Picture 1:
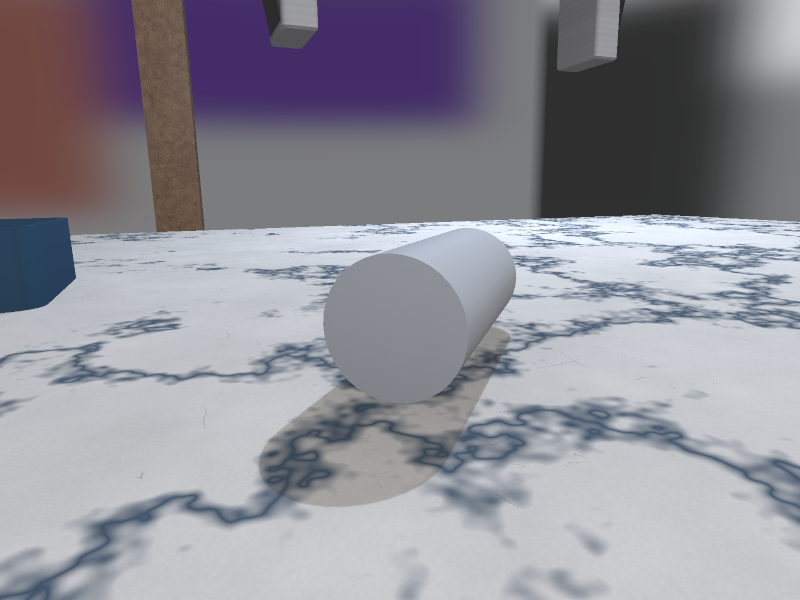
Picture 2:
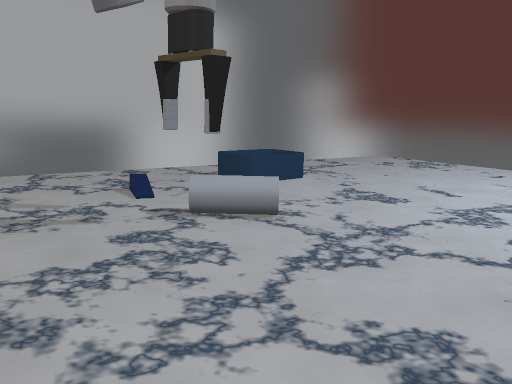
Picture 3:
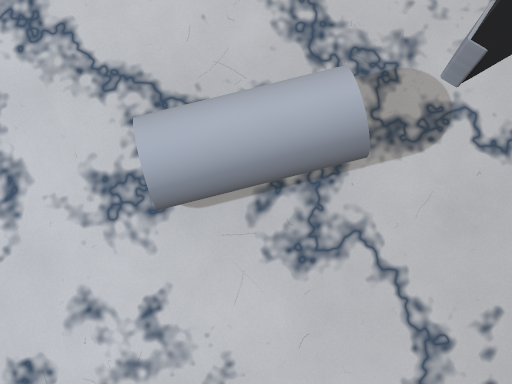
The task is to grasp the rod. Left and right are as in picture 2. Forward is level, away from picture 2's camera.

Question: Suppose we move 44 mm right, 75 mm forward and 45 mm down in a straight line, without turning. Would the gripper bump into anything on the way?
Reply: No
